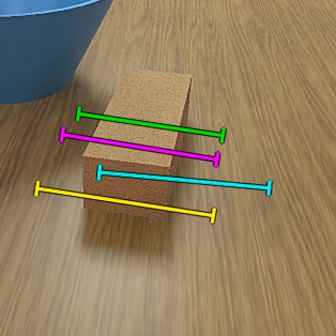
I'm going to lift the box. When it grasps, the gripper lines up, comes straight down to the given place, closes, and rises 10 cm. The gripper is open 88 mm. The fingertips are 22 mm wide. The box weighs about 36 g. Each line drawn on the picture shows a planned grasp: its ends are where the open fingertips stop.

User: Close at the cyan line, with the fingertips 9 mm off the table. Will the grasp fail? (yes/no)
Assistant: yes
